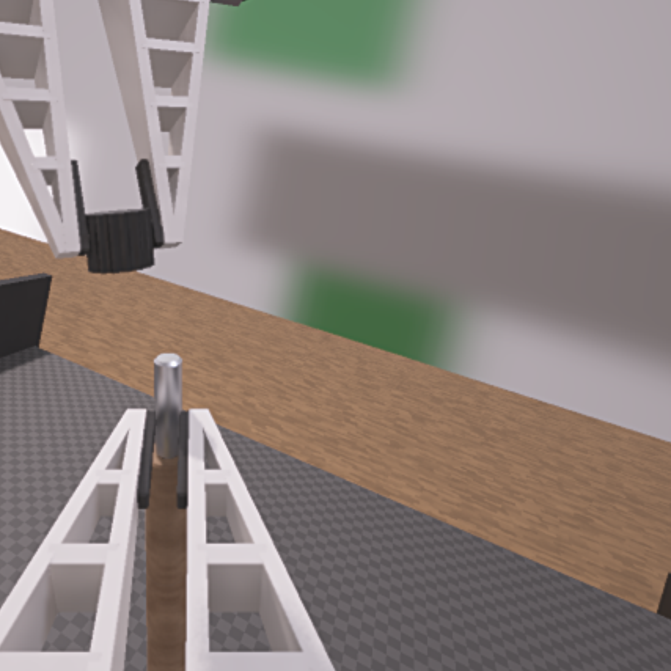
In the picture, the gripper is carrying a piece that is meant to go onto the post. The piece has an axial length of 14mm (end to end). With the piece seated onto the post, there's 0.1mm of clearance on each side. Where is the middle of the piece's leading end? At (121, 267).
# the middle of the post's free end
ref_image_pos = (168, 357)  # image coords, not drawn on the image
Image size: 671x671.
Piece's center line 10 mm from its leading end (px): (118, 226)
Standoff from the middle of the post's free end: 23.8 mm
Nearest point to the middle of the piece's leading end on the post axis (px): (167, 264)
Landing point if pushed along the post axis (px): (123, 362)
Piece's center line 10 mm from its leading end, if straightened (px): (121, 226)
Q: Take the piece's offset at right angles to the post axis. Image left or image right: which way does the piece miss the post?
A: Image left
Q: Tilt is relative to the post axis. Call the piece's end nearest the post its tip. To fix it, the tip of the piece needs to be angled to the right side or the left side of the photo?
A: It needs to be angled to the left side.
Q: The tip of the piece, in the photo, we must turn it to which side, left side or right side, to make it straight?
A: left
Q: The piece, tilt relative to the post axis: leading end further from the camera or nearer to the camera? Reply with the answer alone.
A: Nearer
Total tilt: 6 deg
